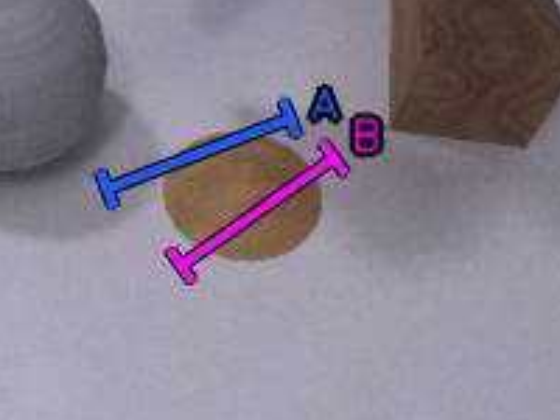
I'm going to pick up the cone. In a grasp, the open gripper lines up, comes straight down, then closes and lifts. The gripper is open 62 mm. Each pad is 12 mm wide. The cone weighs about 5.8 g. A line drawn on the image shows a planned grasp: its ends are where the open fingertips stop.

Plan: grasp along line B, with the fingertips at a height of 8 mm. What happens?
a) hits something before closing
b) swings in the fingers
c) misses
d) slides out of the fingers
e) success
d
